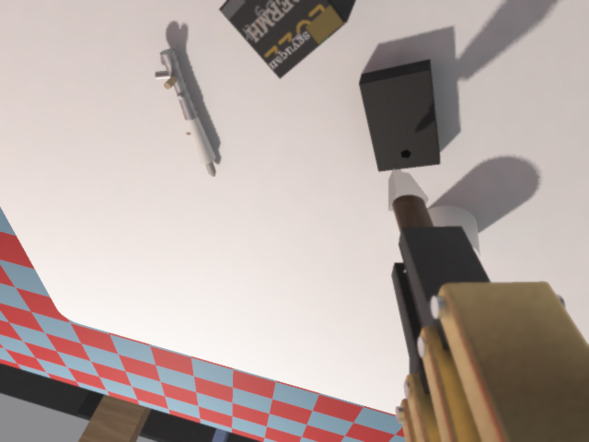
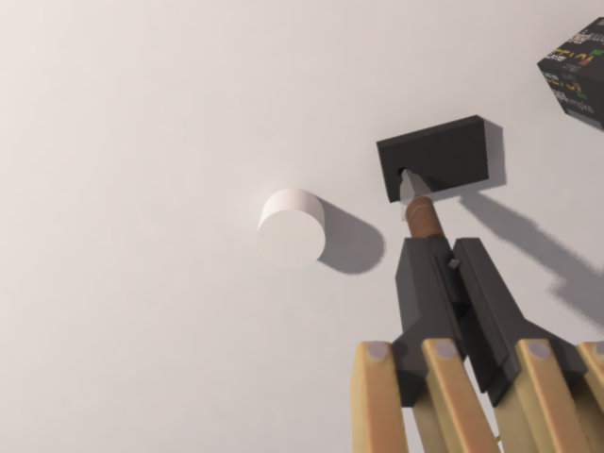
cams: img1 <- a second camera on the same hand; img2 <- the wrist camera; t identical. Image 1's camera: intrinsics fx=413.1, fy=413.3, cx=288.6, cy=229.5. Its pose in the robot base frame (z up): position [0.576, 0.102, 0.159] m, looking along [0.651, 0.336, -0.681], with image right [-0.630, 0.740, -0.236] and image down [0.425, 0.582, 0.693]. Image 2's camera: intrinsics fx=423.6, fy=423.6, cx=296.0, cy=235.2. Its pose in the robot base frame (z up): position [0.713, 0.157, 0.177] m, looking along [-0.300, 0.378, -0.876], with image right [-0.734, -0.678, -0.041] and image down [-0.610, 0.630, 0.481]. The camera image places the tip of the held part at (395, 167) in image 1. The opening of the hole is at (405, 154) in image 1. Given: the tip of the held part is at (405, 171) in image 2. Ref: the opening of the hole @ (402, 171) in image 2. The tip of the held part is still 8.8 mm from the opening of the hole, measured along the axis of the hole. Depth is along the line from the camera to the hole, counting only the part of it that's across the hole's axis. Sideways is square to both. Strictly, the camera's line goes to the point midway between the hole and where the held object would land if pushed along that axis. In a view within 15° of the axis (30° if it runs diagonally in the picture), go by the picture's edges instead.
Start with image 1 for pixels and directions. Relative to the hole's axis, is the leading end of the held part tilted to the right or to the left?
Left

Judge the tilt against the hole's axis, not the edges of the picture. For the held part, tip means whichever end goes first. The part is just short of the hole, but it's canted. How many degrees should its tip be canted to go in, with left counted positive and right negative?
-14°
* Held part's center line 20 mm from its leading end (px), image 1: (406, 197)
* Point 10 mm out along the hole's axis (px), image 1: (404, 168)
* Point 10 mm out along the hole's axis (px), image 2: (406, 180)
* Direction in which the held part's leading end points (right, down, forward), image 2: [0.00, -0.68, 0.74]
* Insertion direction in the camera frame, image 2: [0.04, -0.48, 0.88]
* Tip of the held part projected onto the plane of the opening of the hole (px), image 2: (401, 163)
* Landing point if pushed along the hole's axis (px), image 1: (396, 154)
